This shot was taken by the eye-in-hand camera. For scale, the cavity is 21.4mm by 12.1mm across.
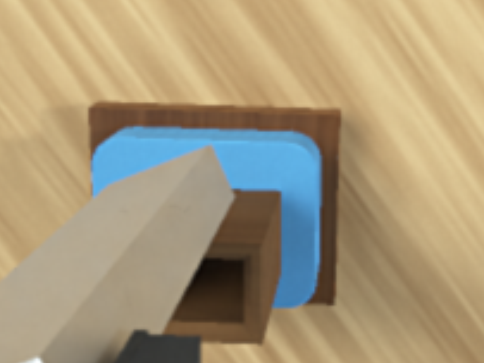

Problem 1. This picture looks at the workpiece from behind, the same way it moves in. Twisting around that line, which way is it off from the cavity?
Counterclockwise.
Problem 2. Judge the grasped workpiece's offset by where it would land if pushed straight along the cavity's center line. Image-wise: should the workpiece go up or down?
Down
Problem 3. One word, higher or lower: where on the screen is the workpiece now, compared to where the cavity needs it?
higher
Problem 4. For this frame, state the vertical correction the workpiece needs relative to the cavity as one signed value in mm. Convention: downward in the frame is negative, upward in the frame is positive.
-19 mm
